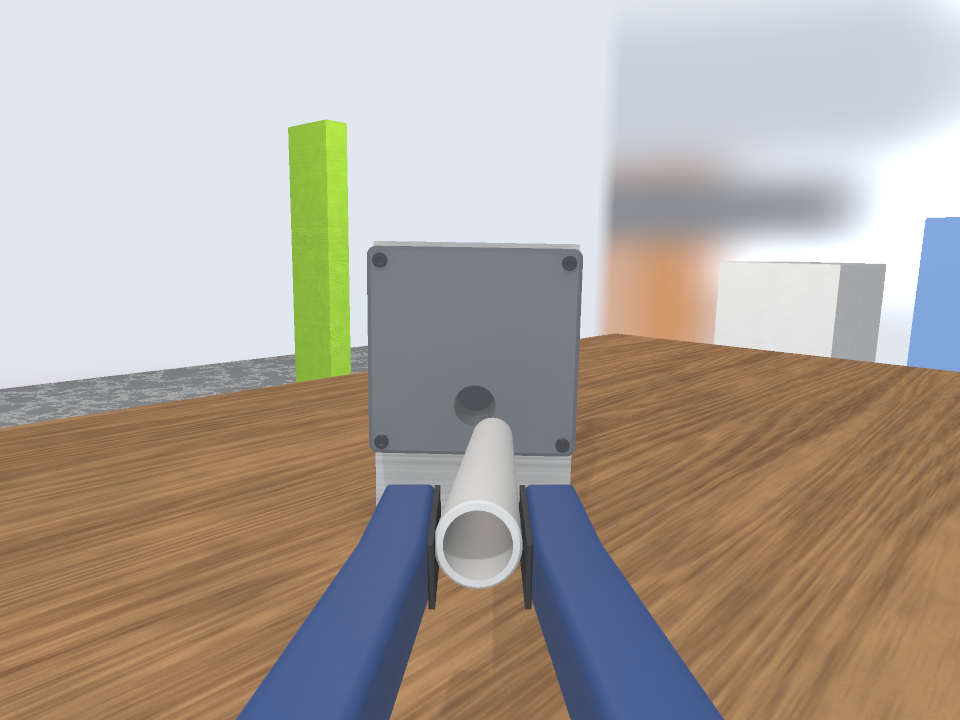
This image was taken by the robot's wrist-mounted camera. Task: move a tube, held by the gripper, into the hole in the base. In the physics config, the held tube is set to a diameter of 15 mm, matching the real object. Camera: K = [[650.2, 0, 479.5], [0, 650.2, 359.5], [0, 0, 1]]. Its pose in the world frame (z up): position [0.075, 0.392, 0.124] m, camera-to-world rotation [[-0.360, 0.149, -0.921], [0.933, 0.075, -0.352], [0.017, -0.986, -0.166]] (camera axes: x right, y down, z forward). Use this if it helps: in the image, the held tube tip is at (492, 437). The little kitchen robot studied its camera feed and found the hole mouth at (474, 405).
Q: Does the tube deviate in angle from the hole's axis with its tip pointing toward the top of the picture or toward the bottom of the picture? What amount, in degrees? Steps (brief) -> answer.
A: Tip at (492, 437)
50 mm back along its center line: (489, 460)
If it were straight, that would be at (492, 485)
The difference has a component of 24.4 px toward the top of the picture
At about 3.23 px/mm, that's 24.4 / 3.23 = 7.6 mm
Its rear end leans asin(7.6 / 50) = 9° that way, so its tip points toward the bottom of the picture
Final answer: Down, 9 degrees

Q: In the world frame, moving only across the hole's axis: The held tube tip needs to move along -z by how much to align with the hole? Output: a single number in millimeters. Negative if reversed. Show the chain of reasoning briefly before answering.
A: Move right ≈ -7.1 mm, along [-0.34, 0.94, 0.02]
Move toward the bottom of the picture ≈ -7.0 mm, along [-0.01, 0.02, -1.00]
z: -7.1 × 0.02 + -7.0 × -1.0 = 6.9 mm
Final answer: -6.9

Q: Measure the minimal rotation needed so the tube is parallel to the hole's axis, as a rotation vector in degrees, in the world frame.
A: [-3, 8, 1]

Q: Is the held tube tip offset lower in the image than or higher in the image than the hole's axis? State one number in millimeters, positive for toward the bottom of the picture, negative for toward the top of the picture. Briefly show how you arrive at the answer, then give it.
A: Tip at (492, 437), hole at (474, 405)
Gap along the axis ≈ 21.4 mm
Pushed straight in, it lands at (492, 422)
Its miss has a component of 16.8 px toward the bottom of the picture
Scale that way ≈ 2.41 px/mm
Offset = 16.8 / 2.41 = 7.0 mm
Final answer: 7.0

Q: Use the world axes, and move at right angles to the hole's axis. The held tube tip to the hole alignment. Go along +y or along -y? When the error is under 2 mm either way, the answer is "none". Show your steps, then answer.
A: Move right ≈ -7.1 mm, along [-0.34, 0.94, 0.02]
Move toward the bottom of the picture ≈ -7.0 mm, along [-0.01, 0.02, -1.00]
y: -7.1 × 0.94 + -7.0 × 0.02 = -6.8 mm
Final answer: -y

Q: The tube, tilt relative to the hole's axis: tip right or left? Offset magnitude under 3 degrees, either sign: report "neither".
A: neither

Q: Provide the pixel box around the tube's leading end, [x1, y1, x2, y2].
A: [472, 417, 512, 457]

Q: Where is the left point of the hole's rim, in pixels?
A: (453, 405)

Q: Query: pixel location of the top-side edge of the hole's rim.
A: (474, 385)

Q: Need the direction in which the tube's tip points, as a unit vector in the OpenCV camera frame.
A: [0.04, -0.02, 1.00]

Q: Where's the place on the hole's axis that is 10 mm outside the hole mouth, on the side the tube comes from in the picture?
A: (474, 411)

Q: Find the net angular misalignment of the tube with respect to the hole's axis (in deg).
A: 9 degrees
